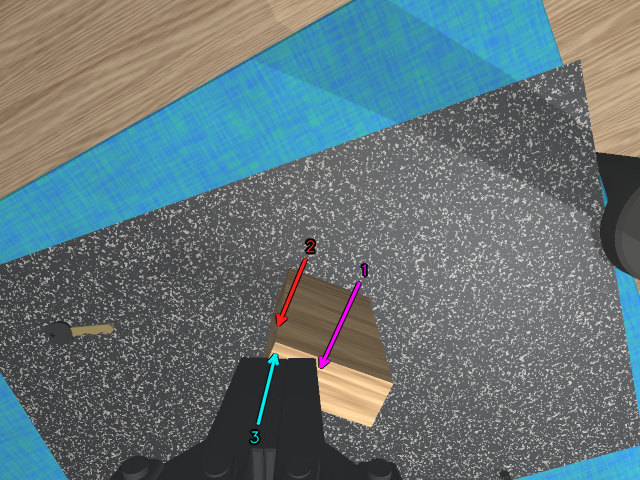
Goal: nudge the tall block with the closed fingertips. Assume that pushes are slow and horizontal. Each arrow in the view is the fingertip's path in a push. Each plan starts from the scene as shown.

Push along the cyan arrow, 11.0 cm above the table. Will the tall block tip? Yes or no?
Yes

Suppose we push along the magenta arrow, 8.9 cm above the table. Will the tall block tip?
Yes.
